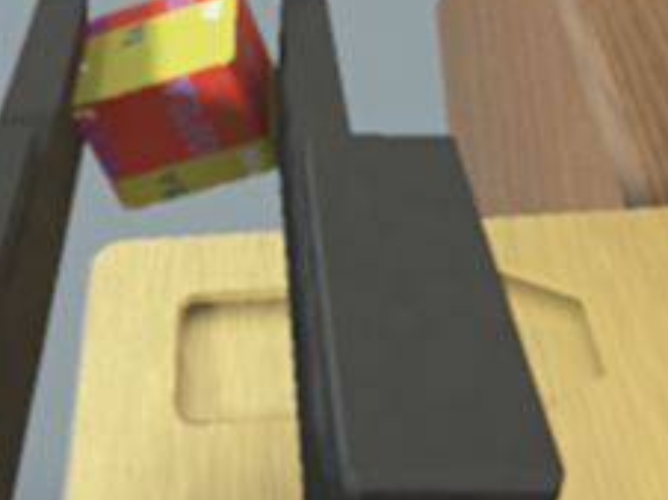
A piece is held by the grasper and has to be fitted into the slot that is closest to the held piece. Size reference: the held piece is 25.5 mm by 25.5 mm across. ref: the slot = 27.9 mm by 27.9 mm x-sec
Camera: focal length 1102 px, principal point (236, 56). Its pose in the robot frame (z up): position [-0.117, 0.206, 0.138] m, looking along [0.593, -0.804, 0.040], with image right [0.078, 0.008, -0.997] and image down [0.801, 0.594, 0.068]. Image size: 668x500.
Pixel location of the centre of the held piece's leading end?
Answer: (204, 140)

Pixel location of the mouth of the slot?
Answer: (252, 351)

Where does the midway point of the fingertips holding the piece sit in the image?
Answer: (184, 48)

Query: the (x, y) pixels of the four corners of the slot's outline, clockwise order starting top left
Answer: (182, 297), (320, 288), (331, 411), (178, 420)

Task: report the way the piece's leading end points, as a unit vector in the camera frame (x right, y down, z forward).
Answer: [0.35, 0.80, 0.49]

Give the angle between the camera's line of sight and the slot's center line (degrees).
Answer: 36

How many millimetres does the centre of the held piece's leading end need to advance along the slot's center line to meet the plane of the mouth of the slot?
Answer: 59.1 mm

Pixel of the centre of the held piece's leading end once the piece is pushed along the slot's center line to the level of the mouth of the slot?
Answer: (234, 364)

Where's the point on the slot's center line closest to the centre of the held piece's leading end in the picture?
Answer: (227, 127)

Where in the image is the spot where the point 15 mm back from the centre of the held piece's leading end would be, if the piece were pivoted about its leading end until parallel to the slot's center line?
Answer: (195, 67)

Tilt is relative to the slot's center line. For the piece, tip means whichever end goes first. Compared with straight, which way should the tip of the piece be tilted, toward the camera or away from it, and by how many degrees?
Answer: Away from the camera, 9°

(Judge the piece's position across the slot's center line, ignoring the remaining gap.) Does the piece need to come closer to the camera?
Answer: No.

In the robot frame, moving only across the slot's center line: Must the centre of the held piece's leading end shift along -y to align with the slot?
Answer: yes

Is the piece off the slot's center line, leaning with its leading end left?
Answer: no

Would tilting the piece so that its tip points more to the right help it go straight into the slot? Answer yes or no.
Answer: no

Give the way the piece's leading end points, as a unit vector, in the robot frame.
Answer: [0.96, 0.08, -0.28]

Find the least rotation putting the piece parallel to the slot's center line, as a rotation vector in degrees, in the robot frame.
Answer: [-1, -16, -8]

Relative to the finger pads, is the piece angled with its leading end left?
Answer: no

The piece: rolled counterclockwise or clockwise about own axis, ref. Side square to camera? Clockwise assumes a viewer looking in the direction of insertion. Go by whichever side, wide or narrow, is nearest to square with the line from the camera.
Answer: clockwise
